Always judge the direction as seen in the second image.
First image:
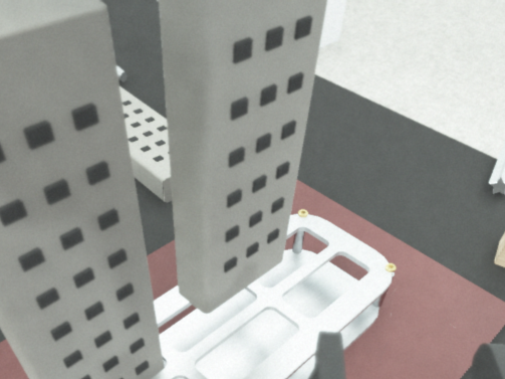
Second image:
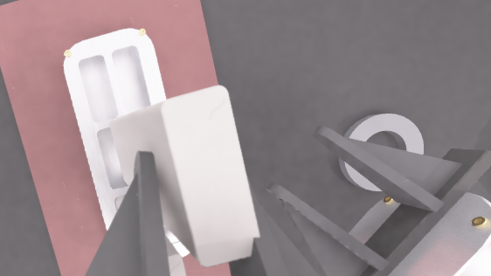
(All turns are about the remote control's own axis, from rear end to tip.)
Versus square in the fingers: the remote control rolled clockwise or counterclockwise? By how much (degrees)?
19.8° counterclockwise
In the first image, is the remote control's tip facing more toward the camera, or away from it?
Away
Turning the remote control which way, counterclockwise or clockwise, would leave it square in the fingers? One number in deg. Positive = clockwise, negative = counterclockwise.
19.8
